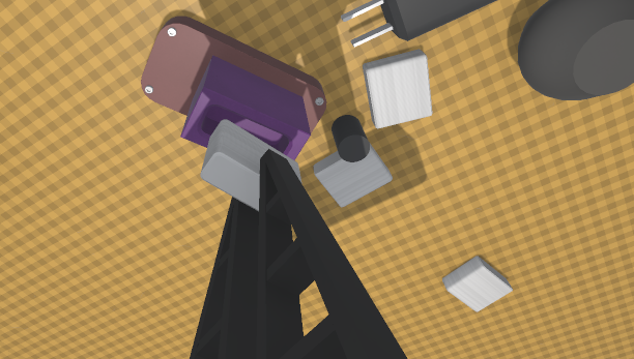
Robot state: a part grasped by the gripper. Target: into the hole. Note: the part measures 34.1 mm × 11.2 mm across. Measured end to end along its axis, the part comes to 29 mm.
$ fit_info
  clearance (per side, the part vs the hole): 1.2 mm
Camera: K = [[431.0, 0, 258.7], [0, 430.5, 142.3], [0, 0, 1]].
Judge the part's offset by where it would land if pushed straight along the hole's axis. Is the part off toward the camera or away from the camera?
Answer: toward the camera

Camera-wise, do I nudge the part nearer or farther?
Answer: farther

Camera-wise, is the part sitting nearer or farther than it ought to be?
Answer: nearer

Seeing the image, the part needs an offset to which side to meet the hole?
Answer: The left

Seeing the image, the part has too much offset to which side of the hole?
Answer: The right

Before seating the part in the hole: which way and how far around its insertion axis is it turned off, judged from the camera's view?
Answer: clockwise 8°

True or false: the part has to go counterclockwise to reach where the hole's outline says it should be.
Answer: True.

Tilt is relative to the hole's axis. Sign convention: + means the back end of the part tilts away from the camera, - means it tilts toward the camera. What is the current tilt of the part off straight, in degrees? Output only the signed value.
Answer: -6

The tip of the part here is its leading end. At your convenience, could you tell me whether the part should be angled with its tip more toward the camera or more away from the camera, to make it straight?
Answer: Toward

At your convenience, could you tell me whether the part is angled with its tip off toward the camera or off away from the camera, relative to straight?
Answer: Away
